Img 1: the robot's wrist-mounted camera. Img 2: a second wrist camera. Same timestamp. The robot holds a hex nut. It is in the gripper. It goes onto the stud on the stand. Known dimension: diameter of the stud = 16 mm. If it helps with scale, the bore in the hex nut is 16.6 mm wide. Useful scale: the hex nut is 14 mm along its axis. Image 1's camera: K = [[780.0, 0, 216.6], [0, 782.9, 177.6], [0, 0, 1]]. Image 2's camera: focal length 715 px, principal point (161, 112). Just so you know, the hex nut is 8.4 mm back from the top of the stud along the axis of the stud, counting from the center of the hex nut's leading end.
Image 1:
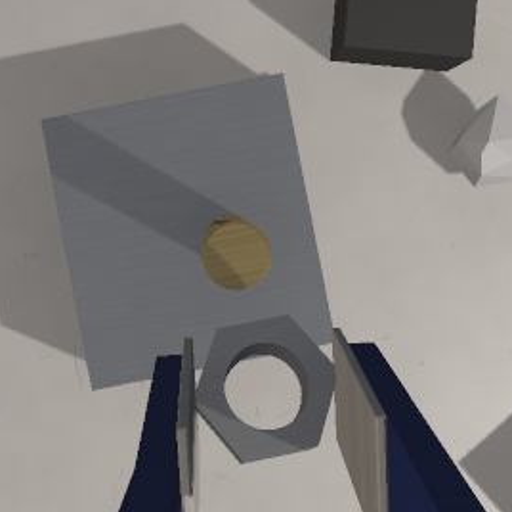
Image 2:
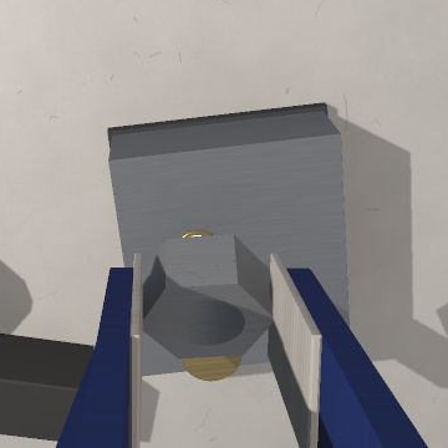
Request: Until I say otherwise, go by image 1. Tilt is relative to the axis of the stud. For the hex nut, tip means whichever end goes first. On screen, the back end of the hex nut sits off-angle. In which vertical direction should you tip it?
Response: Down
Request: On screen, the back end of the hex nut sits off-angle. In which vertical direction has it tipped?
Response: Up
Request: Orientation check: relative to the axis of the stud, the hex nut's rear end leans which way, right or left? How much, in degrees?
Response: right, 0.1°
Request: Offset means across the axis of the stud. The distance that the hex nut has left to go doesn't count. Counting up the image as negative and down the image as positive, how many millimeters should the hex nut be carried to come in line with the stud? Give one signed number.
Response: -28.6 mm
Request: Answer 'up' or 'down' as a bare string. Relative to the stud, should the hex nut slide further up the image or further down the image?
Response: up
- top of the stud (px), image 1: (236, 255)
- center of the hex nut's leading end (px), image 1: (262, 394)
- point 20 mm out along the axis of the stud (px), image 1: (239, 263)
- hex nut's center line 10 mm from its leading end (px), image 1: (265, 387)
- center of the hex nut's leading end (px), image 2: (204, 272)
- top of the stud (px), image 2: (211, 356)
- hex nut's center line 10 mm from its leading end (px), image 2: (205, 309)
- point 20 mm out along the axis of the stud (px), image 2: (219, 412)
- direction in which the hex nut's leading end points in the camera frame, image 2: [0.01, -0.62, 0.78]
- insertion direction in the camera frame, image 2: [-0.01, -0.30, 0.95]
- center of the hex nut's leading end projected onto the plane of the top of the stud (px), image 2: (202, 254)
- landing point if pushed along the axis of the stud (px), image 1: (259, 384)
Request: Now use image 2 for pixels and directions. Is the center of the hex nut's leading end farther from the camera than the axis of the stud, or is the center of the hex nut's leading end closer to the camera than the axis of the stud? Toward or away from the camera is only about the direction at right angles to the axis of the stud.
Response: closer
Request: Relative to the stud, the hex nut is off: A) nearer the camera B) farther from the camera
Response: A
